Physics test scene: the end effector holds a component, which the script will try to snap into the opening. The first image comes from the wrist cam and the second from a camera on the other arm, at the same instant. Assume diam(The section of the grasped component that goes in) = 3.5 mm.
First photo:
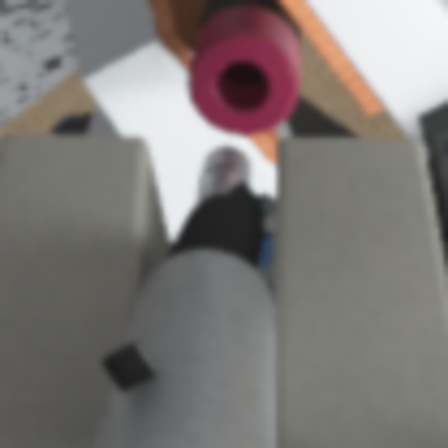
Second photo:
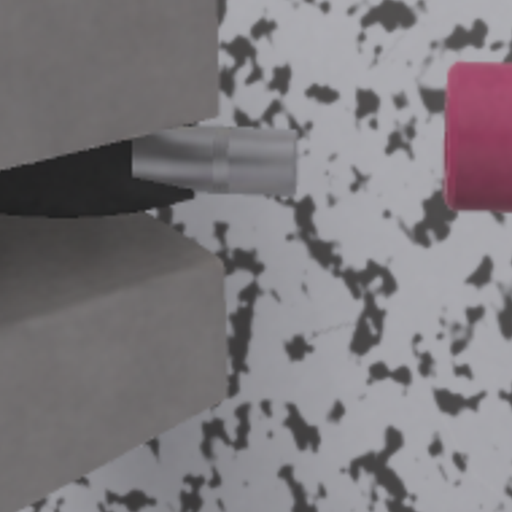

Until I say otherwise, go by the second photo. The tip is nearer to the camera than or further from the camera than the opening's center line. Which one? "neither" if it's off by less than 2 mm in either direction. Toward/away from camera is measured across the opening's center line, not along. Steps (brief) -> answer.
The second photo: tip at [296, 163], opening at [446, 136]
The first photo: tip at [227, 168], opening at [242, 86]
Let g be the gap along the axis, d the offset away from the second photo's camera, and s the offset downward in the second photo
s ≈ 1.7 mm
In the second photo it looks 7.8 mm out along the axis: 1.0 g + 0.04 d = 7.8
In the first photo it looks 5.6 mm out along the axis: 0.35 g - 0.8 d + 0.49 s = 5.6
Solving: g = 7.9 mm, d = -2.5 mm
=> nearer
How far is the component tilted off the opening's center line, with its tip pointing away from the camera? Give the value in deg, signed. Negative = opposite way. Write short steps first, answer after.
If it were straight, the component would be seen about 93° from end-on
It's seen about 93° from end-on
Its rear end leans 93 - 93 = 0°
=> 0
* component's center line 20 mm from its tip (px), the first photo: [206, 307]
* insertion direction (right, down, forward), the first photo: [-0.01, -0.46, 0.89]
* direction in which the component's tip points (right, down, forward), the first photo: [-0.02, -0.46, 0.89]
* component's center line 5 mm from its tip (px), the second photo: [199, 159]
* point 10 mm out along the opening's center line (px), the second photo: [260, 129]
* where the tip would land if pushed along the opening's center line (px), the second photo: [447, 167]
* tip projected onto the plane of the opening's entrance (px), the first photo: [234, 124]
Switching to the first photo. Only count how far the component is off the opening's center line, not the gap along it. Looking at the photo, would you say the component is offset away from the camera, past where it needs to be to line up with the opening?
Yes
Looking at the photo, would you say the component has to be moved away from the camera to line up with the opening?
No
